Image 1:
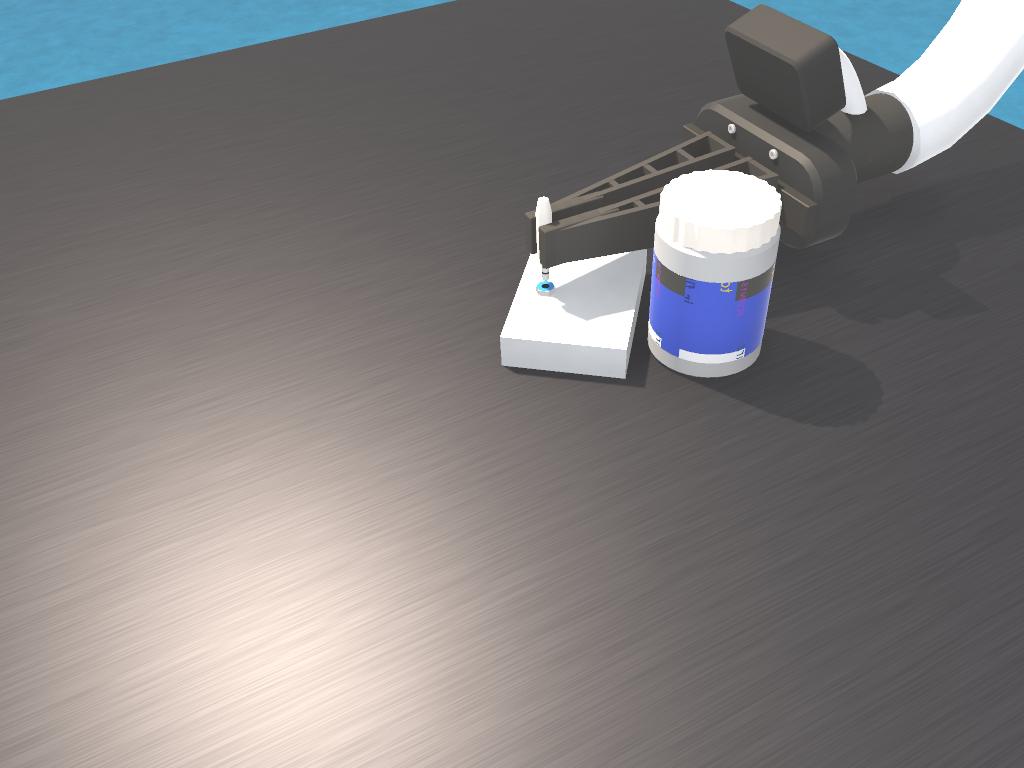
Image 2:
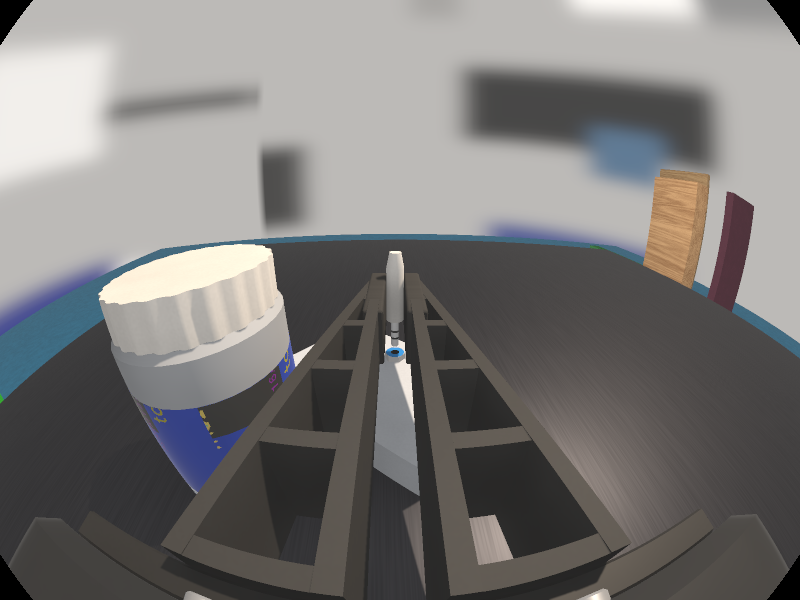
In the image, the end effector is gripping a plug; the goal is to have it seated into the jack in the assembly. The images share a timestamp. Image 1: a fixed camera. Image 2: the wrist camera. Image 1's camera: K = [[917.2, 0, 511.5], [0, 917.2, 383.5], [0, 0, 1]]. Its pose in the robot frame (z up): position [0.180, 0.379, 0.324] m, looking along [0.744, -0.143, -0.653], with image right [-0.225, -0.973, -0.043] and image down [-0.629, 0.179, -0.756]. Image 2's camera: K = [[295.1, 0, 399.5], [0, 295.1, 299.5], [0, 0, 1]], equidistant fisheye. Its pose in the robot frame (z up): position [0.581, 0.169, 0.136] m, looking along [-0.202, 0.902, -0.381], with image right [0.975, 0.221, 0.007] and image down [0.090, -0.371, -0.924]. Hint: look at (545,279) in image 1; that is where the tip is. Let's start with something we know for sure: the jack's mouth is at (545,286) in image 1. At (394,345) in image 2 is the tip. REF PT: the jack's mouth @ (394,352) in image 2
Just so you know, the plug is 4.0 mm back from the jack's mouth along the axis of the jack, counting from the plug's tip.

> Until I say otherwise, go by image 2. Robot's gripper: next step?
It's lined up and straight, so guide it straight in.
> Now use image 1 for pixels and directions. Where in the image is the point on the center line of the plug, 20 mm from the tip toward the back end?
(544,245)
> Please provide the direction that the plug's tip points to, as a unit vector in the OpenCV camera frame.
[0.05, 0.76, 0.65]
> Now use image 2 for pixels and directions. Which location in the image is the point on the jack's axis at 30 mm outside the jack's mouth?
(394,294)
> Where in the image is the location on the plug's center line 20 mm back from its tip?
(395,307)
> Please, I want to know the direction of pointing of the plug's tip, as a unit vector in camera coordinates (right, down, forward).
[-0.01, 0.93, 0.38]
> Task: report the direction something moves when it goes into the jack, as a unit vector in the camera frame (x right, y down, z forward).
[-0.01, 0.92, 0.38]
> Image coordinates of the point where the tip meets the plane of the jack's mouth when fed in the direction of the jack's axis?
(394,352)
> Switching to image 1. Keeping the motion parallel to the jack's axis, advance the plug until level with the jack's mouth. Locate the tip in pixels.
(545,286)
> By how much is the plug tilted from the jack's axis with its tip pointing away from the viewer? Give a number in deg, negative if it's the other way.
0
